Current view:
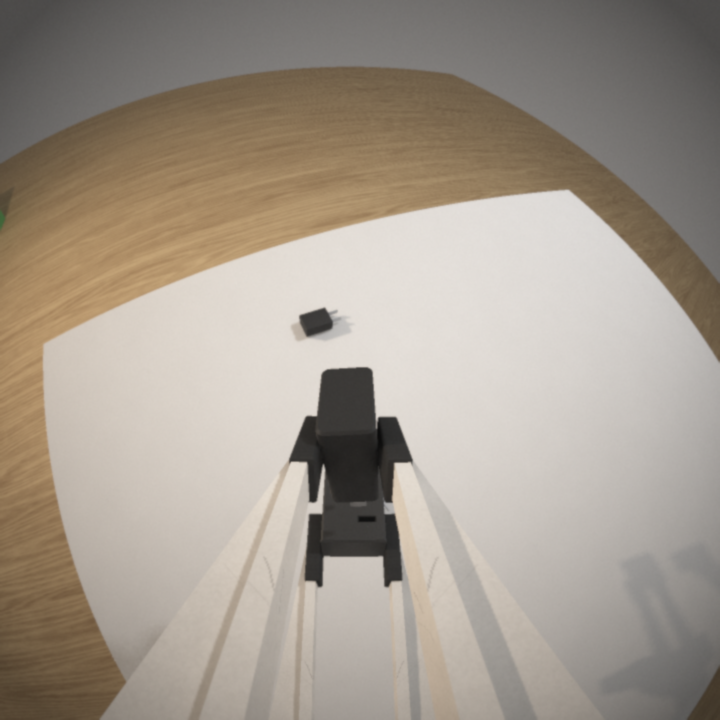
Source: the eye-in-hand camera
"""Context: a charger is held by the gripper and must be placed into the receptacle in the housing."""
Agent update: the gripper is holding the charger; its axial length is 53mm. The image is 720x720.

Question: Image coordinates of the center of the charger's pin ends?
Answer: (358, 491)
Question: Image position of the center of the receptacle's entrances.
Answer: (366, 506)
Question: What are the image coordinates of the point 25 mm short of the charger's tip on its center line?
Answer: (353, 455)
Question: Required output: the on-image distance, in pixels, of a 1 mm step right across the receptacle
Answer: 2.3
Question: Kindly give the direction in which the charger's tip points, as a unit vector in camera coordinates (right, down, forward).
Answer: [0.06, 0.80, 0.60]
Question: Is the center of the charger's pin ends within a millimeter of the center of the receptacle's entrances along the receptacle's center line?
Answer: No
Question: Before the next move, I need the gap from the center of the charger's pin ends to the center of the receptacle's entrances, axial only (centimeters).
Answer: 1.5
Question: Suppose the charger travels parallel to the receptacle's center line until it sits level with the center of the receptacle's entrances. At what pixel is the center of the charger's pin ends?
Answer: (357, 509)
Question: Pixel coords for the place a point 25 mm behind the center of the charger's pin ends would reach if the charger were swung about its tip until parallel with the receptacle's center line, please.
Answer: (359, 454)
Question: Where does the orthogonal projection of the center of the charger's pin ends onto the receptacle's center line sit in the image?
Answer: (368, 488)
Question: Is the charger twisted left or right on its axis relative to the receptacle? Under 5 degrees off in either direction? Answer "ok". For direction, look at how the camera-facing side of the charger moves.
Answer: ok
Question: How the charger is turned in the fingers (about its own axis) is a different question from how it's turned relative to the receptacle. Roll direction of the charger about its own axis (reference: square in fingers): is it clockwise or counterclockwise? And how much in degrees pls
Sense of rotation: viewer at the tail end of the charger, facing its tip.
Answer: 0 degrees
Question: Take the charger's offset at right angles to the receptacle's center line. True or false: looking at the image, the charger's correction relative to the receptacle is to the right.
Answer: True
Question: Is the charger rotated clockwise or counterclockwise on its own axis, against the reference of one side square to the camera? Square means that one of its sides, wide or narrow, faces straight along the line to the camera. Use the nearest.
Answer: Clockwise
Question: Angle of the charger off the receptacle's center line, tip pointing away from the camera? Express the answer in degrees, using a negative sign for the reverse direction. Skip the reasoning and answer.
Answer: 1
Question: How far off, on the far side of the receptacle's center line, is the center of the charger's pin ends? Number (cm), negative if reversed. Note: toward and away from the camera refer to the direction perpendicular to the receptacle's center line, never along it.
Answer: -0.2
